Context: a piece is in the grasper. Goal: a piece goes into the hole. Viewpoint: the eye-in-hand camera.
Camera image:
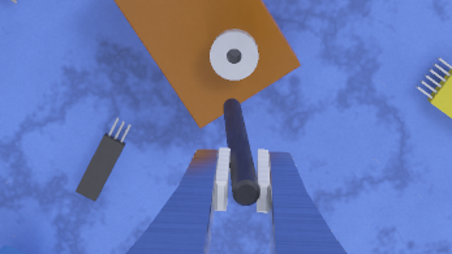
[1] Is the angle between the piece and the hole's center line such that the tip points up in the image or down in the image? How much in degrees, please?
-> up, 0.2°

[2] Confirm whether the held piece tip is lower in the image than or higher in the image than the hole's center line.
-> lower

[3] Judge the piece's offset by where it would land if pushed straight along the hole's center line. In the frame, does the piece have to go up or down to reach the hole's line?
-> It has to go up in the frame.

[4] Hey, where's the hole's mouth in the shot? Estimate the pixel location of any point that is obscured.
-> (234, 56)

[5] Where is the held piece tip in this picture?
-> (231, 106)

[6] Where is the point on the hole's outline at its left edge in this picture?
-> (226, 56)

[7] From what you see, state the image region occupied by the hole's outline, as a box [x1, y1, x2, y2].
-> [226, 48, 241, 63]

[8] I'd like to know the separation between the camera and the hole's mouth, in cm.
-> 23.5 cm

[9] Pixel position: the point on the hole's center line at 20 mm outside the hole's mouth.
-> (232, 65)

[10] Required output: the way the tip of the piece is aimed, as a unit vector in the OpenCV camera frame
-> [-0.06, -0.27, 0.96]

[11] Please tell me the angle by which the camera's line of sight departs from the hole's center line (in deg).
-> 7.6°

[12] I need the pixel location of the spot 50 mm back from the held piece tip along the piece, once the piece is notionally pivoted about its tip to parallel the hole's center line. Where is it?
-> (224, 168)

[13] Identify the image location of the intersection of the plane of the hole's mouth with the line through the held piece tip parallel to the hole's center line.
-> (237, 62)
